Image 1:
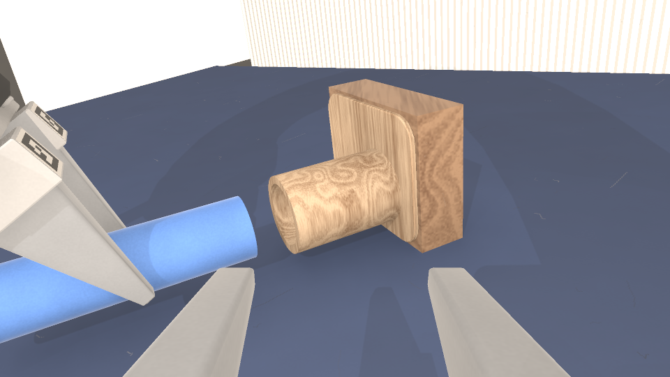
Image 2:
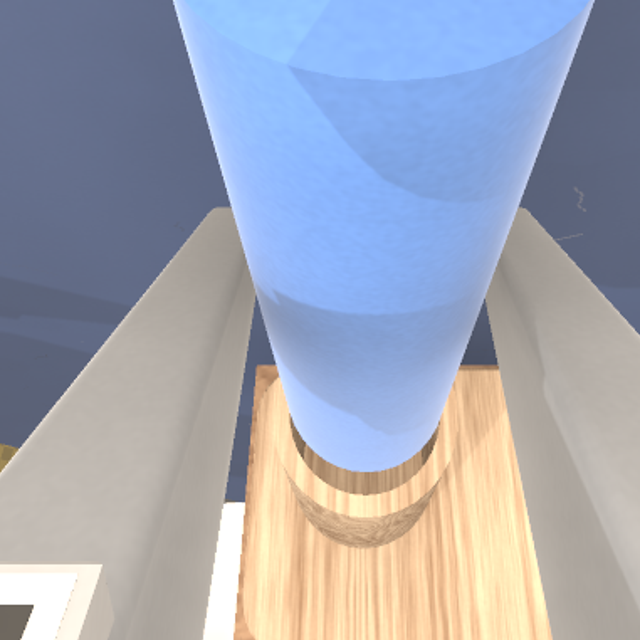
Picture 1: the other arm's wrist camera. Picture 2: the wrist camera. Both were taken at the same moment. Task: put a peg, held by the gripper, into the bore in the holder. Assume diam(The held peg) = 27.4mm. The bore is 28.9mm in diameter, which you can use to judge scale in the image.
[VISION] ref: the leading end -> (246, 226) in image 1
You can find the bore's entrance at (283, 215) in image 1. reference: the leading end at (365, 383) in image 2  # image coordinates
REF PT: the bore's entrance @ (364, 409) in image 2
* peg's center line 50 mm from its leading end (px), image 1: (123, 264)
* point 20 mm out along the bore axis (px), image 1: (239, 228)
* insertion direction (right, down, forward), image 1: [0.89, -0.27, 0.36]
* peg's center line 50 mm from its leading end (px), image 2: (370, 258)
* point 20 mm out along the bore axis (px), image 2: (366, 378)
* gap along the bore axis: 17.0 mm
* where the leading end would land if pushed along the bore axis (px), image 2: (364, 409)
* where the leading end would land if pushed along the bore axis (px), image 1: (283, 215)
